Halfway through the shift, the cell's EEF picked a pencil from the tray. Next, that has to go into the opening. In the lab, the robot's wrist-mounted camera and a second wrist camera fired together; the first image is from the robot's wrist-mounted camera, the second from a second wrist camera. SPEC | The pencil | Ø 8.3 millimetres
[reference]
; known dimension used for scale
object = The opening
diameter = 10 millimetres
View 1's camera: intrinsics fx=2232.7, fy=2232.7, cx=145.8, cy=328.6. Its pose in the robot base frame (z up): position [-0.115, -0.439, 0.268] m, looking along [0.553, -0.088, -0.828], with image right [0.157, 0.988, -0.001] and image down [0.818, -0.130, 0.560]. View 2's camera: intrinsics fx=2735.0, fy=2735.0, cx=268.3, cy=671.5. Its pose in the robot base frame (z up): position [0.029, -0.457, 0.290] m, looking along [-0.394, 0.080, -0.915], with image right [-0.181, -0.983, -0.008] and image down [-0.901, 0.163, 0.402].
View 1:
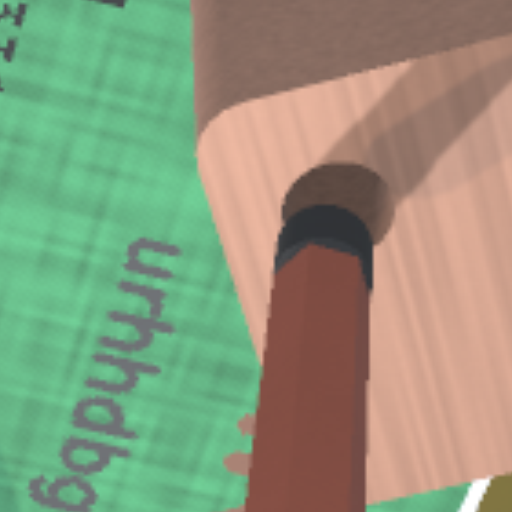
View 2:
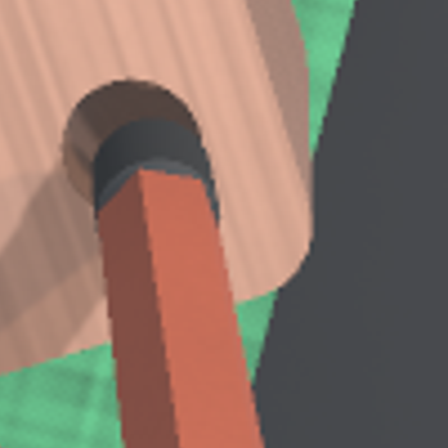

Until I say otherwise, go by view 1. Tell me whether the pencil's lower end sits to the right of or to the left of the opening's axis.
left
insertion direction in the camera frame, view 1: [0.00, -0.56, 0.83]
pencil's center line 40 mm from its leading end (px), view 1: (308, 467)
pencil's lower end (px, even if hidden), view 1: (324, 244)
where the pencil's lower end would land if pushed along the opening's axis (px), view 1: (320, 210)
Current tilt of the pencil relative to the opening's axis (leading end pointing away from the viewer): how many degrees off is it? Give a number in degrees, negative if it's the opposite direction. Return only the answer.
+10
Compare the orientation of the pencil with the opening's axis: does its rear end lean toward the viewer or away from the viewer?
toward
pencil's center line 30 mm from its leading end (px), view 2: (180, 364)
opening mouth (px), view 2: (132, 150)
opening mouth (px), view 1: (338, 211)
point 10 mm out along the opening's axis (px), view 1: (346, 272)
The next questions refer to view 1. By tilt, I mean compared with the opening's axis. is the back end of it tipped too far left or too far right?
left
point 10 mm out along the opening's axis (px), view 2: (124, 184)
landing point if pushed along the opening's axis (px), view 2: (154, 151)
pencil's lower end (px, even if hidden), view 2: (150, 170)
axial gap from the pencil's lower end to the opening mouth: 5.7 mm
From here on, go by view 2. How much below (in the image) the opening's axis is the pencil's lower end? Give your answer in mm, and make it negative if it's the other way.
+0.1
